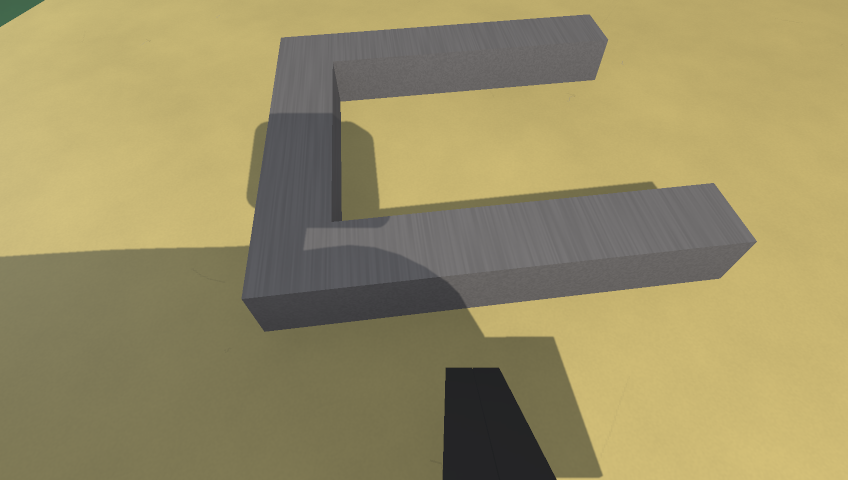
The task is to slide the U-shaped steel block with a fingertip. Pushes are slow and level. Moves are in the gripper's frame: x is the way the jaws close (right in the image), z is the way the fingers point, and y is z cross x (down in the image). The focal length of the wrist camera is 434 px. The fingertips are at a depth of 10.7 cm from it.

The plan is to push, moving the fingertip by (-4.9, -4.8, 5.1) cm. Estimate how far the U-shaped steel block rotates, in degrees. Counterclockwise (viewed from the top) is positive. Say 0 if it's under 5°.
-22
